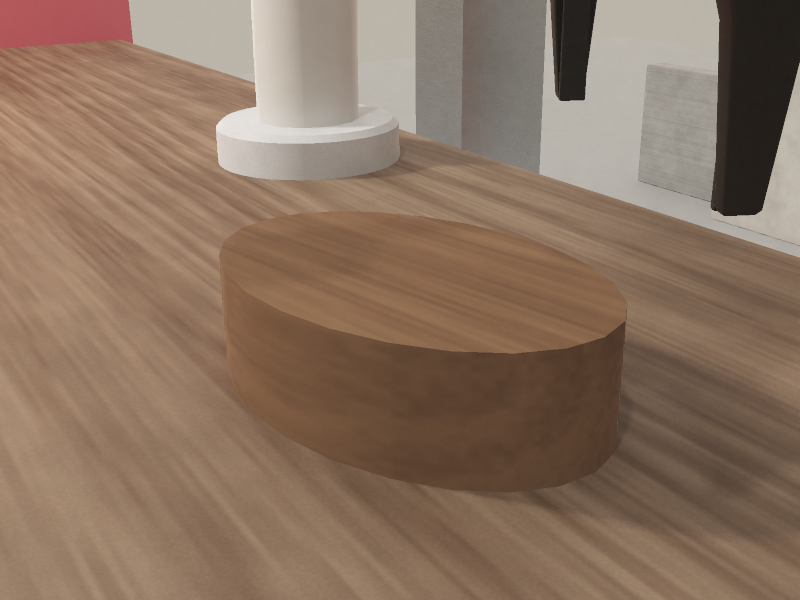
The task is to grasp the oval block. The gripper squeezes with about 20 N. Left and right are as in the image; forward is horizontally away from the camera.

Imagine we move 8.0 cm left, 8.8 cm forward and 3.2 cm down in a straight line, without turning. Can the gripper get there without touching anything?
Yes
